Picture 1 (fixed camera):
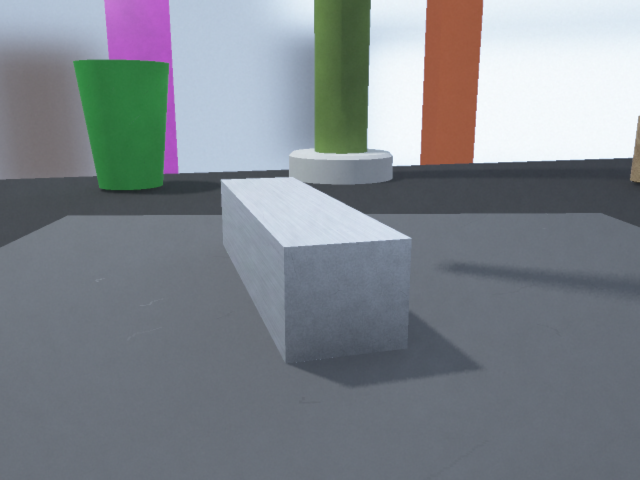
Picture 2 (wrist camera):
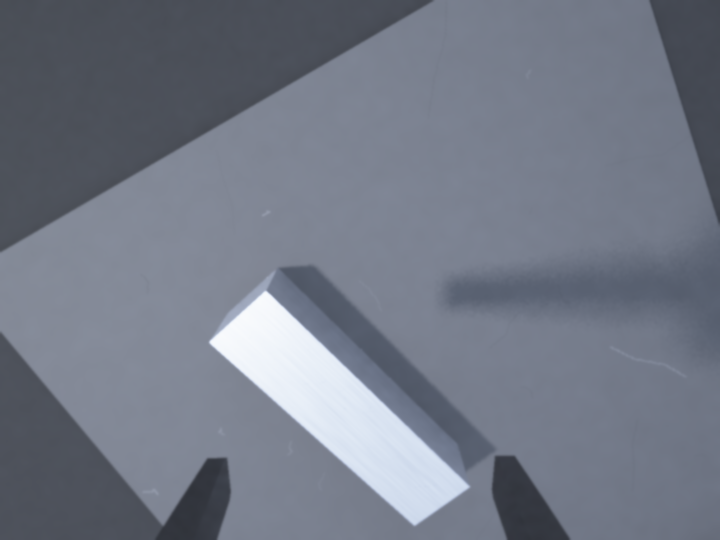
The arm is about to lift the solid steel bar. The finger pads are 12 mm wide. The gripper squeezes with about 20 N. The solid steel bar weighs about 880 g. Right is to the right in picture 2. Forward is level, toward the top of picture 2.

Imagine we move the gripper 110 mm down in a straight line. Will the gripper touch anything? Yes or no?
Yes
